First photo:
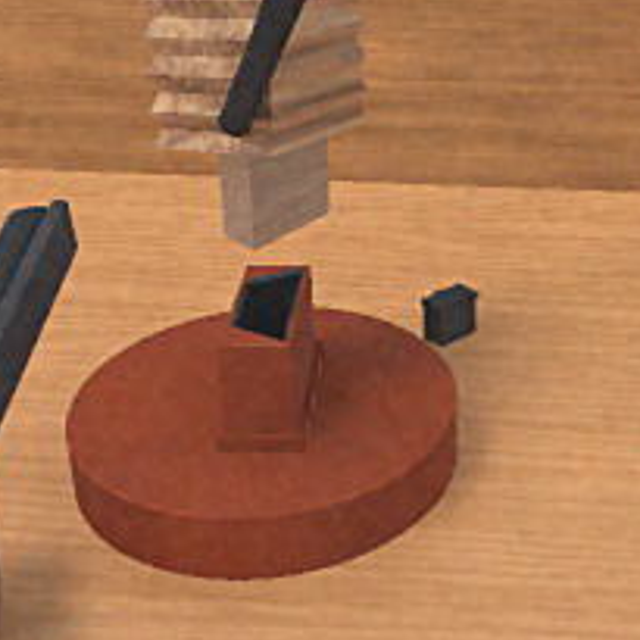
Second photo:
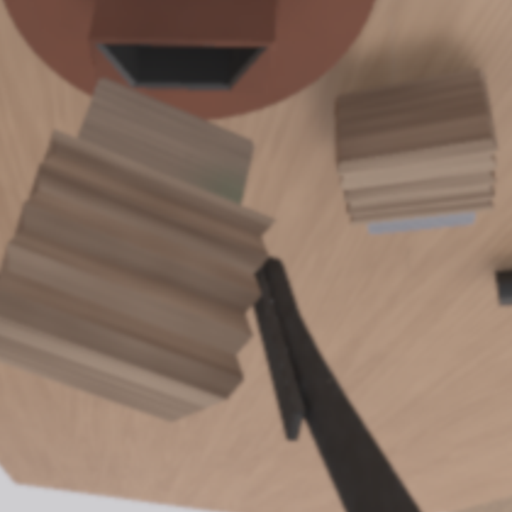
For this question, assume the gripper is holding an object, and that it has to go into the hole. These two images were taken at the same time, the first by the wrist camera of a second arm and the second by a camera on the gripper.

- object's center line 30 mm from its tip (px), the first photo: [265, 105]
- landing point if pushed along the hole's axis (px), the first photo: [277, 301]
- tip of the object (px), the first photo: [272, 229]
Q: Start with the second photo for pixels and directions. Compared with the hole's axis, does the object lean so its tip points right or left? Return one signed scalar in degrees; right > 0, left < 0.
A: 8.1
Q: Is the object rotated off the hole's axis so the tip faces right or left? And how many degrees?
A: right, 8.1°
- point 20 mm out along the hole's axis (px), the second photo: [172, 133]
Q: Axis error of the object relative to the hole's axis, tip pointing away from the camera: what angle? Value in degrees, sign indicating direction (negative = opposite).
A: -1.5
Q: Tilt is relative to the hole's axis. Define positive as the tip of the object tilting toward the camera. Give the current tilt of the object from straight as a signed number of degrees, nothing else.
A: 1.5
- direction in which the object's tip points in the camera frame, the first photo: [0.01, 0.96, 0.27]
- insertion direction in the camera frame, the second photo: [0.13, -0.88, 0.46]
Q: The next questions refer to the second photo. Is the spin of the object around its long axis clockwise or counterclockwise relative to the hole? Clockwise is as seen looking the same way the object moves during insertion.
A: clockwise
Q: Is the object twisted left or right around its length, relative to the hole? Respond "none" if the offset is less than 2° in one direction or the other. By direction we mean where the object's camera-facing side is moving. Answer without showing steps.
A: right
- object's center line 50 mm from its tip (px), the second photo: [108, 326]
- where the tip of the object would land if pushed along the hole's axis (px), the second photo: [178, 59]
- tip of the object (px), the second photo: [170, 124]
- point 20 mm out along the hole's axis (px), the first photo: [261, 228]
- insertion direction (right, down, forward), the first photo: [0.00, 0.92, 0.40]
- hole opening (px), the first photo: [267, 301]
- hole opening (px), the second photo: [180, 68]
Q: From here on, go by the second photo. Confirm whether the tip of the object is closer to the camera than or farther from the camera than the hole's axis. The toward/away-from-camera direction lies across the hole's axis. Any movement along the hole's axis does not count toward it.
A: closer
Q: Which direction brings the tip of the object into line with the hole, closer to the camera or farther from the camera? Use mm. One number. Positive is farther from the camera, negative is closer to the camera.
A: 2.5
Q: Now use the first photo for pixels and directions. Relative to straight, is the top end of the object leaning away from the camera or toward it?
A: It leans 8.2 degrees away from the camera.
